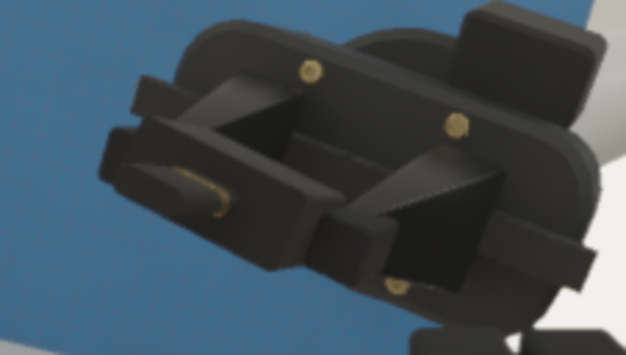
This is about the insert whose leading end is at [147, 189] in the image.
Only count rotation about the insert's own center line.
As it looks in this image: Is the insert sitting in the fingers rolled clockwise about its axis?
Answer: Yes
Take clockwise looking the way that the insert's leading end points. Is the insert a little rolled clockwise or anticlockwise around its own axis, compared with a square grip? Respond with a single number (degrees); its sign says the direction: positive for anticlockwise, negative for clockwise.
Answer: 4
